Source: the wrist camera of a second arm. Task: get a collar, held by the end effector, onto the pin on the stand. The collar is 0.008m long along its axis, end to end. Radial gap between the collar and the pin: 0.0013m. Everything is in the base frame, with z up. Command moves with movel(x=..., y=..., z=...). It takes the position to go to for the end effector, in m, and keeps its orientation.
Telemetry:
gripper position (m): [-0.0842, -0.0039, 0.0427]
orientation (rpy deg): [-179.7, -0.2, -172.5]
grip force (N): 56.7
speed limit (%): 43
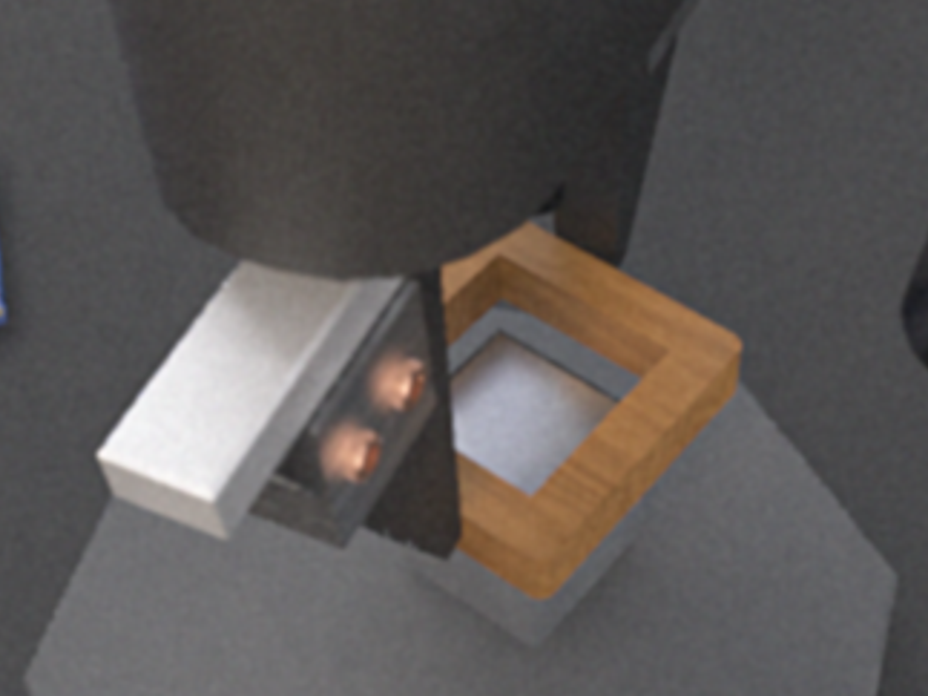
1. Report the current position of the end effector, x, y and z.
[-0.0842, -0.0039, 0.0427]
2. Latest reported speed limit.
43%
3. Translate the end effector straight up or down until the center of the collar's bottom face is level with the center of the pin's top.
movel(x=-0.0842, y=-0.0039, z=0.0409)
